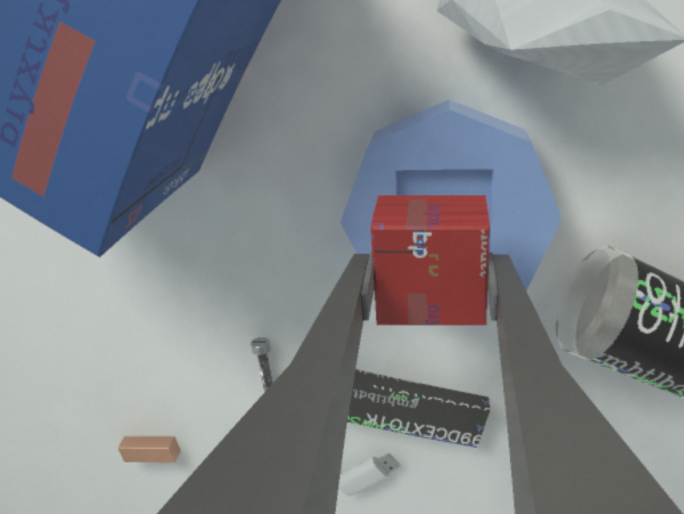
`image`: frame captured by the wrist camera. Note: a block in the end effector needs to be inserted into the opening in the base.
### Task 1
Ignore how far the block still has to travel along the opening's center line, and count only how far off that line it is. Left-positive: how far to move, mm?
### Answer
-3.4 mm
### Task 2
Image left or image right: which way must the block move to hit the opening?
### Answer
Image right
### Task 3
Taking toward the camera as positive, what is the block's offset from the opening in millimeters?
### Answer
0.8 mm
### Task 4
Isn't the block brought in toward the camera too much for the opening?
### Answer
Yes
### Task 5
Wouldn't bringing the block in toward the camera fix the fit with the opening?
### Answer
No
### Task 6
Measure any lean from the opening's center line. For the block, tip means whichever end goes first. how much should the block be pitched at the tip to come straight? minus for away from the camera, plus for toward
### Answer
-4.5°
